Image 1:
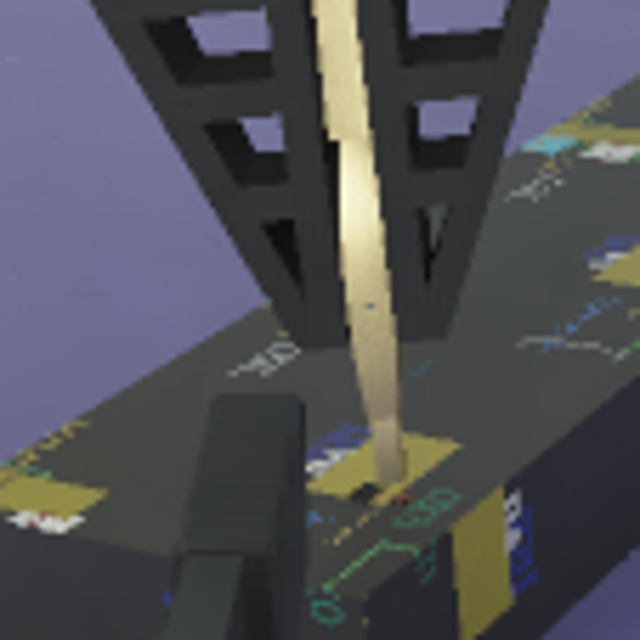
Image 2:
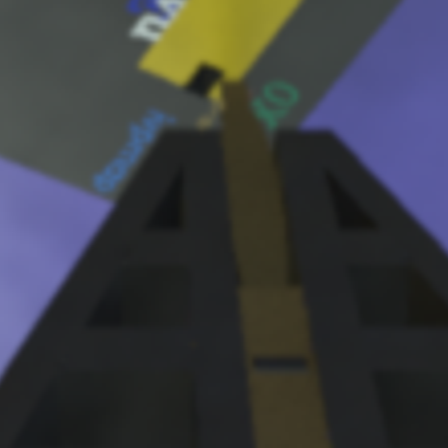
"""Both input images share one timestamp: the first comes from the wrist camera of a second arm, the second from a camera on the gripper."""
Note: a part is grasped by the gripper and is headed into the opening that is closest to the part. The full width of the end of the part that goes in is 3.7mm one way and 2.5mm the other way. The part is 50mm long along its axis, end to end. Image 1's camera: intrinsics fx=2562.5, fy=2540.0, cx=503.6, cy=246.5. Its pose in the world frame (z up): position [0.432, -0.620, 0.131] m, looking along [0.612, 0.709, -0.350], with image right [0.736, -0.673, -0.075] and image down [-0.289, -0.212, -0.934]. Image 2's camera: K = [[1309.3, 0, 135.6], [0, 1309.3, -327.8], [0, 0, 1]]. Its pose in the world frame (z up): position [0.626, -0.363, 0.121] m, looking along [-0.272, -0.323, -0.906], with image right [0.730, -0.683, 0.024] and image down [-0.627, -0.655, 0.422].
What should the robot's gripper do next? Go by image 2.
Swing the part's back end 14 degrees away from the camera, pivoting on its leading end. Twist it 30 degrees clockwise, as seen from its back end. Shift the part 2.7 mm left and 1.0 mm toward the camera. Then push it straight in.
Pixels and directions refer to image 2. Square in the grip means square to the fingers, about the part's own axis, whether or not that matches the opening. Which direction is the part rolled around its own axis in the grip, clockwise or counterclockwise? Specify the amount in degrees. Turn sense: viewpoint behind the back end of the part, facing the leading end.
Hard to tell from this view: somewhere between 12 degrees clockwise and 21 degrees counterclockwise. A closer look or another angle would help.
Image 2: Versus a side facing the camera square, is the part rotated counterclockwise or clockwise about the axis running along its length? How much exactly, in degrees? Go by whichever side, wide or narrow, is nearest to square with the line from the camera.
Can't tell exactly from this view: probably between 27 degrees clockwise and 7 degrees counterclockwise. I'd look again from closer, or from another side.
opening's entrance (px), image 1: [366, 493]
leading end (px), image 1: [391, 479]
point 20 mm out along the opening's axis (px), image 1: [346, 307]
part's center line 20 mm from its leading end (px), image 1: [371, 280]
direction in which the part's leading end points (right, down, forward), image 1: [0.09, 0.99, 0.12]
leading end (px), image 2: [232, 96]
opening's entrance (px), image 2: [204, 80]
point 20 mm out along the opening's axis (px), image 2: [220, 244]
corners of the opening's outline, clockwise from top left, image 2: [202, 60], [227, 71], [205, 99], [180, 88]
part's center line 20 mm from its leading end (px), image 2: [250, 220]
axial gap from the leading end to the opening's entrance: 1.7 mm
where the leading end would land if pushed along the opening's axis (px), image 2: [231, 84]
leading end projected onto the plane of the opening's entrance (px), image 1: [393, 494]
